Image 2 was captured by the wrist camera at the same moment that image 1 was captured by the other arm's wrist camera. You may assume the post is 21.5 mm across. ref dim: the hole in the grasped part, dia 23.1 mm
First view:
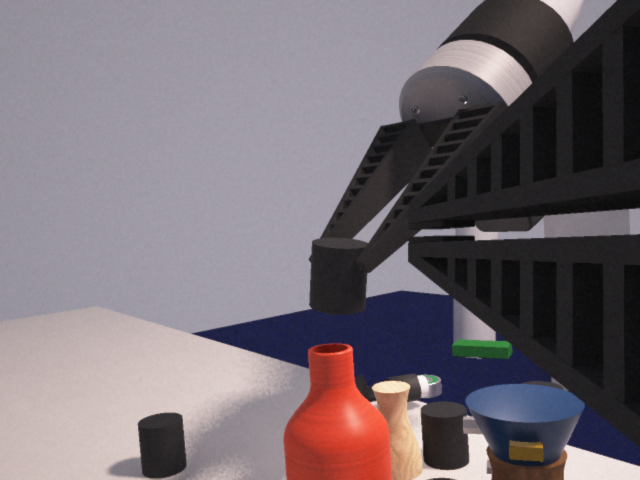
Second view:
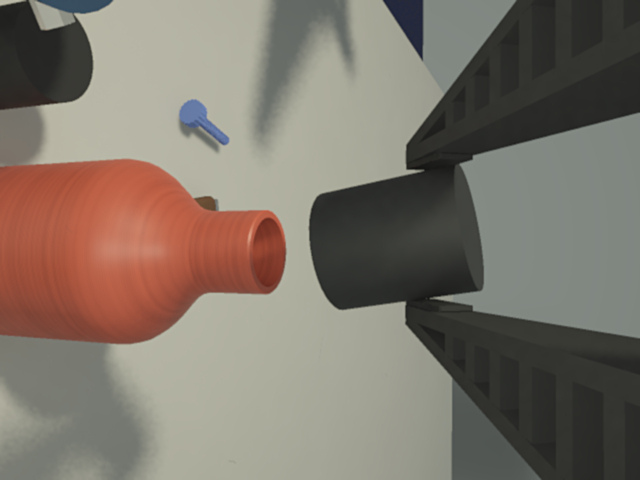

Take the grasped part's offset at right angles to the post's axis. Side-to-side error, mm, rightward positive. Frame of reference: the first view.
5.0 mm
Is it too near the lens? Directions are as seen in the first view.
No
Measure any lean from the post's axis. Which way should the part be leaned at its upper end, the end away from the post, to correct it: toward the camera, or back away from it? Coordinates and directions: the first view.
Back away from it
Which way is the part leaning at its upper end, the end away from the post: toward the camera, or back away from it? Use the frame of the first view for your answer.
Toward the camera
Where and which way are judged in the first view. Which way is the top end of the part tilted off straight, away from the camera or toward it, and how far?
Toward the camera, 7 degrees
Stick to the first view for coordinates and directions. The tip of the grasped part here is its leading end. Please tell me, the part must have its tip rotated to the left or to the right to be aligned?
To the right.
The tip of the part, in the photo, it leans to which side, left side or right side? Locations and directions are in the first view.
left
